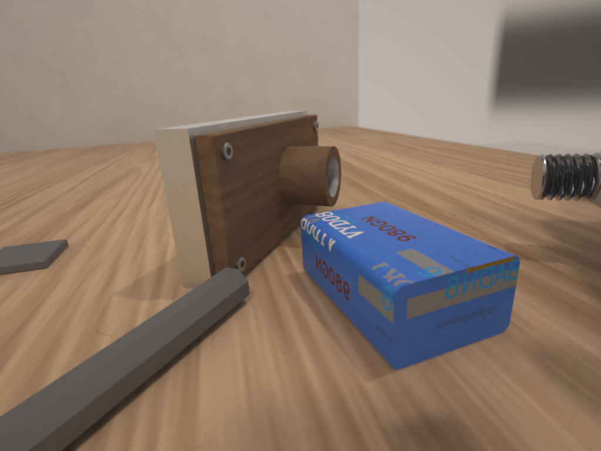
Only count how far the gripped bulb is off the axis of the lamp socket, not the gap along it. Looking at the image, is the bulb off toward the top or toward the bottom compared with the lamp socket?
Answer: It's off toward the top of the image.
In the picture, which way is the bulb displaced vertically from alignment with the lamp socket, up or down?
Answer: Up
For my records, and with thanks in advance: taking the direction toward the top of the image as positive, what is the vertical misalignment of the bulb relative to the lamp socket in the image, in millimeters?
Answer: +1.6 mm
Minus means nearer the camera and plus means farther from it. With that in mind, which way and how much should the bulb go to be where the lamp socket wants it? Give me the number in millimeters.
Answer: -3.5 mm
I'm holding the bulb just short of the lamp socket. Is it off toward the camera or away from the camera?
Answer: It's off away from the camera.
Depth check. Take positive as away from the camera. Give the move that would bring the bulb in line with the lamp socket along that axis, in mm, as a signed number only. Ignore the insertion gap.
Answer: -3.5
